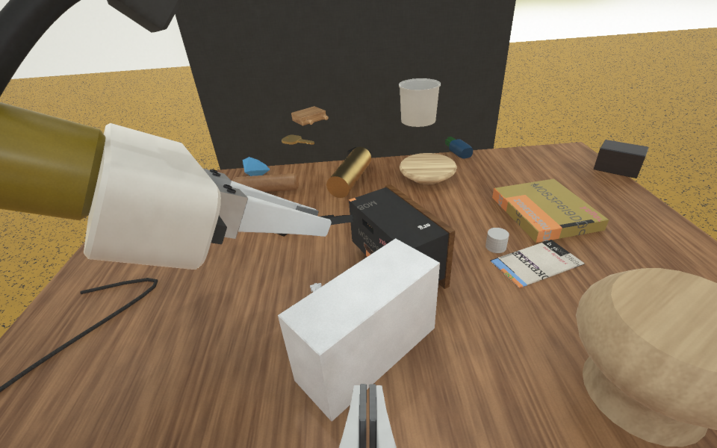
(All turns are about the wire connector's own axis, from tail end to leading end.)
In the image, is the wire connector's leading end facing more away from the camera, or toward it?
away
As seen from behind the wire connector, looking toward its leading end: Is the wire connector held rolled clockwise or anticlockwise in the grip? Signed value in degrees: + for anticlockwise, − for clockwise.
+20
